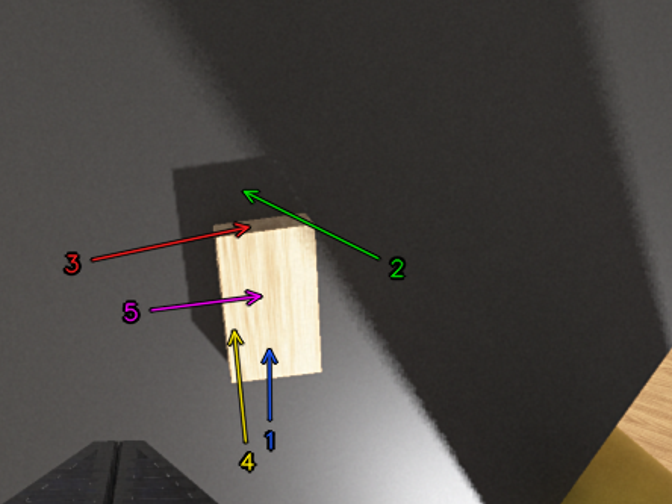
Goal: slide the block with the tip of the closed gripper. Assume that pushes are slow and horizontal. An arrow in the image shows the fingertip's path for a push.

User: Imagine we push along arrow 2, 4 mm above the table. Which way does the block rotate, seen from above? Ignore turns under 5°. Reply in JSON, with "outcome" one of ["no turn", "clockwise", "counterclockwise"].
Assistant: {"outcome": "counterclockwise"}
